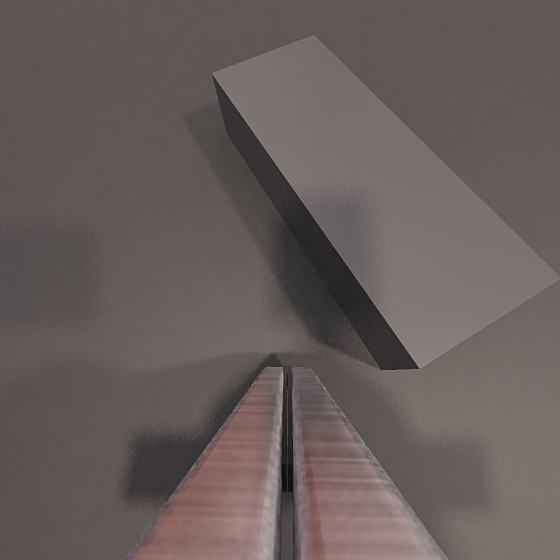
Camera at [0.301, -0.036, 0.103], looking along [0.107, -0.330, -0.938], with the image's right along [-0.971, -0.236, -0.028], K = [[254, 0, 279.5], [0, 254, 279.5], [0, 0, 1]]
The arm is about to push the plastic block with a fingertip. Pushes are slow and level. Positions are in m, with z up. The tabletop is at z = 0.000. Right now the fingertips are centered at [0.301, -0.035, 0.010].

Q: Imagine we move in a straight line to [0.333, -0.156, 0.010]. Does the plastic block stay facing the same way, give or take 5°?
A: No.

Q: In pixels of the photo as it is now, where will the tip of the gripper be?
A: [279, 113]

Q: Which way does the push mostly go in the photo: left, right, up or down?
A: up

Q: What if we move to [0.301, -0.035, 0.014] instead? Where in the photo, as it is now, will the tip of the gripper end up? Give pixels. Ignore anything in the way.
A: [287, 376]

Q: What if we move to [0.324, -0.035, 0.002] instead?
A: [229, 361]
